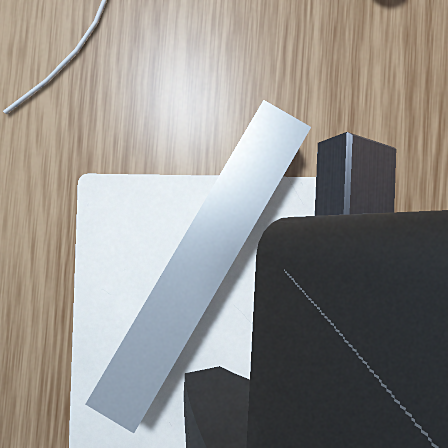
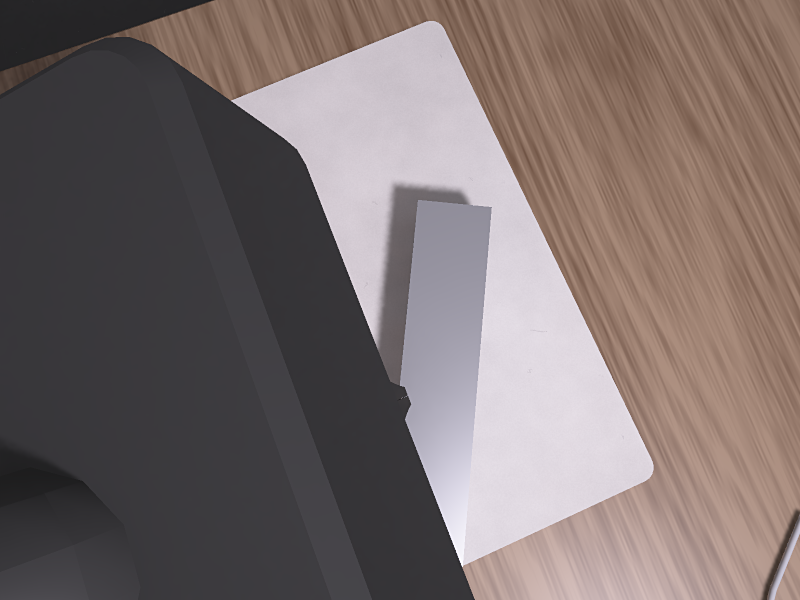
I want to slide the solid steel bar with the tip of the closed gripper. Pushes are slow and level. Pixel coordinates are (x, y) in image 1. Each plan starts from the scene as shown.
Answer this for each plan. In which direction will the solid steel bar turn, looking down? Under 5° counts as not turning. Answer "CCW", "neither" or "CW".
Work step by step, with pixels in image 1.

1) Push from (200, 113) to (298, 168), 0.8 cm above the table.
Center of mass: (202, 260)
Looking along the push, its line passes 10.2 cm left of the center of mass.
Pushing on the left turns it clockwise.
Answer: CW

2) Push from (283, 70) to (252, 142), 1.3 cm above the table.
Center of mass: (202, 260)
Looking along the push, its line passes 0.1 cm right of the center of mass.
That leaves almost no lever to turn it.
Answer: neither

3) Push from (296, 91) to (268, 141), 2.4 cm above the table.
Center of mass: (202, 260)
The line of the push goes through the center of mass.
That leaves almost no lever to turn it.
Answer: neither

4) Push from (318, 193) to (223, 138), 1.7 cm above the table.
Center of mass: (202, 260)
Looking along the push, its line passes 9.0 cm right of the center of mass.
Pushing on the right turns it counterclockwise.
Answer: CCW

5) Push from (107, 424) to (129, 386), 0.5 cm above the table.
Center of mass: (202, 260)
The line of the push goes through the center of mass.
That leaves almost no lever to turn it.
Answer: neither
